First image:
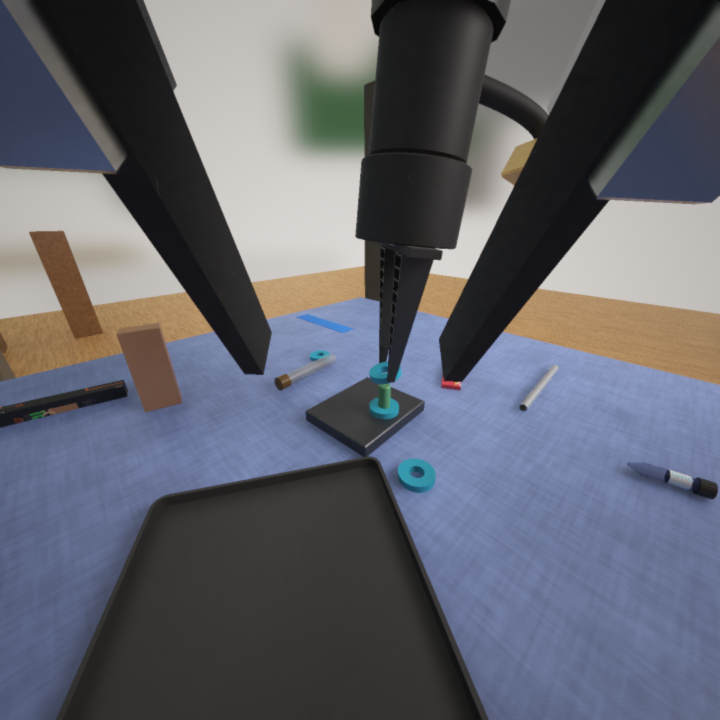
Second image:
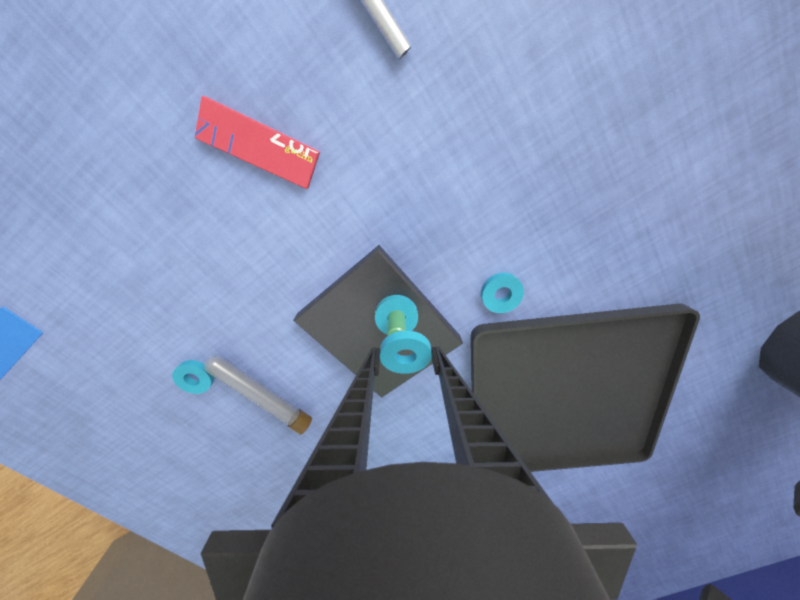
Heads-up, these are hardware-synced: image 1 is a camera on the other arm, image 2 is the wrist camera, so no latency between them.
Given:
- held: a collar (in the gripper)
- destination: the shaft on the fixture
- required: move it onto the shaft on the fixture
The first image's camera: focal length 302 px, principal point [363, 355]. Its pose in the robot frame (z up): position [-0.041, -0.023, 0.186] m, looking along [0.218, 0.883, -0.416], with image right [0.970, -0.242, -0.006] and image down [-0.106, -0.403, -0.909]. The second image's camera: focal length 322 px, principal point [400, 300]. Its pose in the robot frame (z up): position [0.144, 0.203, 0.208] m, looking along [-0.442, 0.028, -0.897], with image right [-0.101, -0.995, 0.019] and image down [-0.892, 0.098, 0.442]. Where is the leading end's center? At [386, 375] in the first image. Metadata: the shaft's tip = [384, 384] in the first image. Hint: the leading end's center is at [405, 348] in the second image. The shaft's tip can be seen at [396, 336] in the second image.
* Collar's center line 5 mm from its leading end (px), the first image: [385, 370]
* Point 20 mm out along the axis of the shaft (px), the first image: [385, 365]
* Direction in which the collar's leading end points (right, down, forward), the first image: [0.21, 0.87, 0.44]
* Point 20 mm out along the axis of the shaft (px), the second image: [397, 356]
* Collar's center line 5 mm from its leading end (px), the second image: [405, 355]
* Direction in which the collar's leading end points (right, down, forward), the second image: [-0.03, -0.62, 0.78]
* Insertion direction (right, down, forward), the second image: [-0.02, -0.44, 0.90]
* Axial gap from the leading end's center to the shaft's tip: 12.6 mm
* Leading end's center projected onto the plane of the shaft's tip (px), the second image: [404, 336]
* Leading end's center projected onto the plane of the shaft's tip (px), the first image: [385, 387]
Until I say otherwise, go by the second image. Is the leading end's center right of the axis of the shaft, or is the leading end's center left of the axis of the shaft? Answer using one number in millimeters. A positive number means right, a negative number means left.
4.8
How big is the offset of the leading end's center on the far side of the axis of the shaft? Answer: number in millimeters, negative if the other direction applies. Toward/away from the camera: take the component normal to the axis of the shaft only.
0.2
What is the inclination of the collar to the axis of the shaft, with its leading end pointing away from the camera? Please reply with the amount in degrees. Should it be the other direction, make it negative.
-12
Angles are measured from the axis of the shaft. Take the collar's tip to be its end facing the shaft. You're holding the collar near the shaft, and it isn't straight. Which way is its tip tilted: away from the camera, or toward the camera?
toward
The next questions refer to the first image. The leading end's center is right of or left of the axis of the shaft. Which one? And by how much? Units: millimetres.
Right, 1.1 mm
